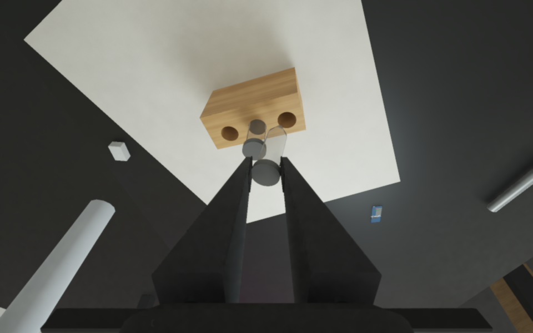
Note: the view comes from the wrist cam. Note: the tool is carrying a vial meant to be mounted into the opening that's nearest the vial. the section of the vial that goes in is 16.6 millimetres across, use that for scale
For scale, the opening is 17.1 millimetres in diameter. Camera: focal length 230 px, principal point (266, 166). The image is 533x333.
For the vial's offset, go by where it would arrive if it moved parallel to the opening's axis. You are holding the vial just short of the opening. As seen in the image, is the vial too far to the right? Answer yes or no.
No

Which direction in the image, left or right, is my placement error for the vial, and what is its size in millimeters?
Left, 6.3 mm

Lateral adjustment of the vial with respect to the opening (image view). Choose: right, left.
Right

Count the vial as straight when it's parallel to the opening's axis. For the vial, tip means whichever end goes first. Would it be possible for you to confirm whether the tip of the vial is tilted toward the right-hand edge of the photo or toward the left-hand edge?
It is tilted toward the right-hand edge.

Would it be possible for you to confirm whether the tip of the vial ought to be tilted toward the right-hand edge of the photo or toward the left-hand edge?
It ought to be tilted toward the left-hand edge.

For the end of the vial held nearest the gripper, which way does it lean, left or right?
left

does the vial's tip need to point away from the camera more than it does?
no
